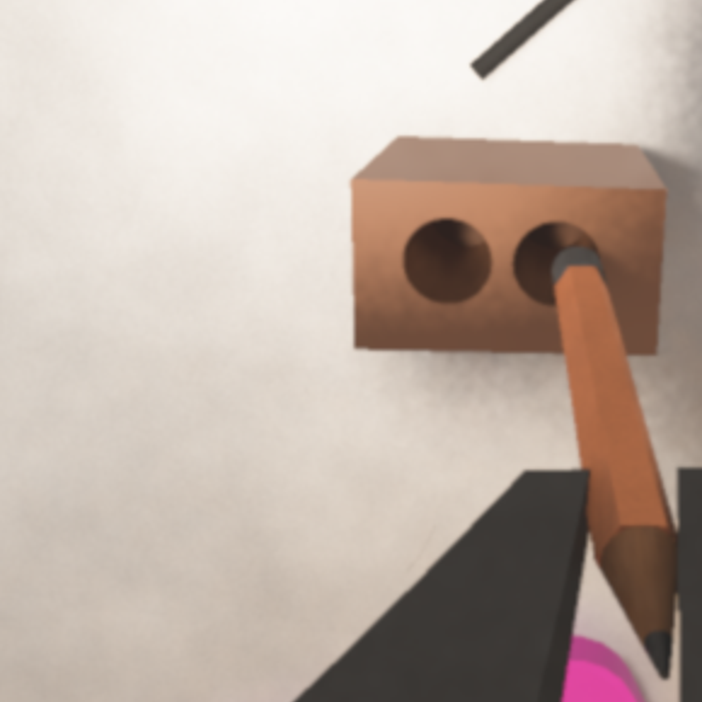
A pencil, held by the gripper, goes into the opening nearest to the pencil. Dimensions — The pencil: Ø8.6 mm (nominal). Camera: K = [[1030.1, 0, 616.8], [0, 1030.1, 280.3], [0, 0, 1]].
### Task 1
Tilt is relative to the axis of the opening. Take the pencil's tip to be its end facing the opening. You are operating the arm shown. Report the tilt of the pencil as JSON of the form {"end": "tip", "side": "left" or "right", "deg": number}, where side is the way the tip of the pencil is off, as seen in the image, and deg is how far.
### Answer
{"end": "tip", "side": "left", "deg": 2}
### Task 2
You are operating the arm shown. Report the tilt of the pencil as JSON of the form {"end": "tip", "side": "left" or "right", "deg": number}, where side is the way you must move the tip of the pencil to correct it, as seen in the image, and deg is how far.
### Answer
{"end": "tip", "side": "right", "deg": 2}
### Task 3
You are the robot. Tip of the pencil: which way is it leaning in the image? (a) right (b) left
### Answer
b
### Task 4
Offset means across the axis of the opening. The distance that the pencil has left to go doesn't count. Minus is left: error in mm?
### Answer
3.4 mm
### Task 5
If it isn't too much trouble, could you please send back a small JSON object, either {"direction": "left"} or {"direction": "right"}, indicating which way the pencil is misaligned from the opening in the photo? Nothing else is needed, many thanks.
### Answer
{"direction": "right"}
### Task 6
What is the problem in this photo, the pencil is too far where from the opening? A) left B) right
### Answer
B
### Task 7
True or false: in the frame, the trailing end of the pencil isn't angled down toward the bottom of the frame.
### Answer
False
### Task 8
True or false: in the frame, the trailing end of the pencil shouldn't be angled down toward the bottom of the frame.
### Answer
True
